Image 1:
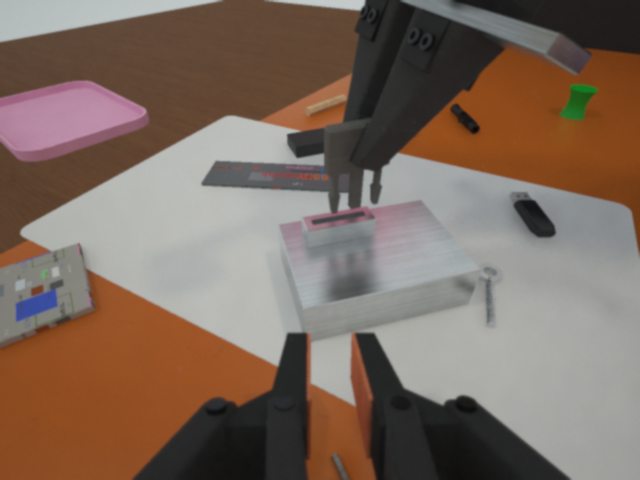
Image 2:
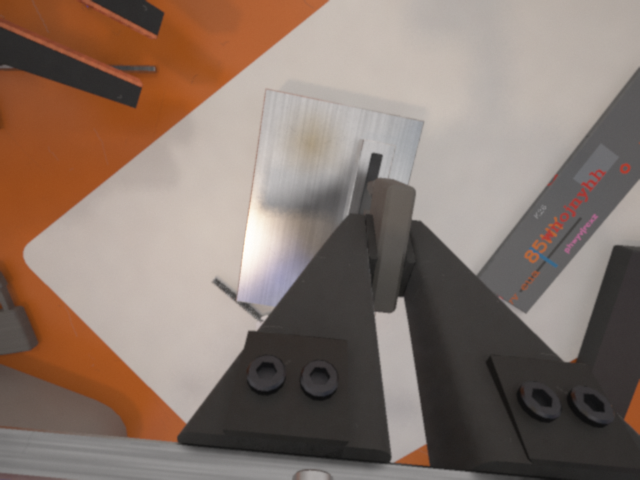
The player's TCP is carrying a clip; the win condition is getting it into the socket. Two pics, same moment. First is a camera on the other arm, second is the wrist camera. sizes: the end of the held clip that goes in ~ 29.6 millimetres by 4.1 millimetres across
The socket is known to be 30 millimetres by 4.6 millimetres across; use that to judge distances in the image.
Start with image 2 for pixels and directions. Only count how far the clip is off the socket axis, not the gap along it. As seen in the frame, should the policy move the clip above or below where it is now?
Above

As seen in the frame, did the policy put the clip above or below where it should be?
Below

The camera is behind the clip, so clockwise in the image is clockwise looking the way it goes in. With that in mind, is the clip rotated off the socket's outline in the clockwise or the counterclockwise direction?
It's rotated off in the counterclockwise direction.

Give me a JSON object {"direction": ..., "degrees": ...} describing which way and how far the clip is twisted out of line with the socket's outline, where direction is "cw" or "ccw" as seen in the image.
{"direction": "ccw", "degrees": 5}

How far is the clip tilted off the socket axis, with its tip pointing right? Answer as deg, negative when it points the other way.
2

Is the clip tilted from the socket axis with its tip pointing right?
Yes
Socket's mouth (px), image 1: (338, 217)
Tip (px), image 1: (354, 206)
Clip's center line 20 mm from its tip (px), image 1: (356, 174)
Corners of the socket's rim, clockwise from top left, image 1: (310, 220), (363, 210), (366, 215), (312, 225)
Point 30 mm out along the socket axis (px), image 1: (340, 168)
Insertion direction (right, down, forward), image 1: [0.01, 0.76, 0.65]
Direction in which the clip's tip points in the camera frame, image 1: [0.00, 0.74, 0.68]
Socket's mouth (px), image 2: (368, 192)
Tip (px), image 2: (368, 217)
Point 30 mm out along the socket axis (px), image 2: (384, 204)
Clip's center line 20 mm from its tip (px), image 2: (376, 228)
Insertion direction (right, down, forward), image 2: [-0.02, -0.26, 0.97]
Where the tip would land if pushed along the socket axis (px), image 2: (366, 215)
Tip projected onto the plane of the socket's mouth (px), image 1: (353, 213)

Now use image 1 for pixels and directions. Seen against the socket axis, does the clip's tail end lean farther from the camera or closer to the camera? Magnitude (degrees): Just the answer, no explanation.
2 deg closer

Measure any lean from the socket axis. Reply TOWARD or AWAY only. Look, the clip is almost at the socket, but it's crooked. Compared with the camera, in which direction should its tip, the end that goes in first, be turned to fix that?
TOWARD
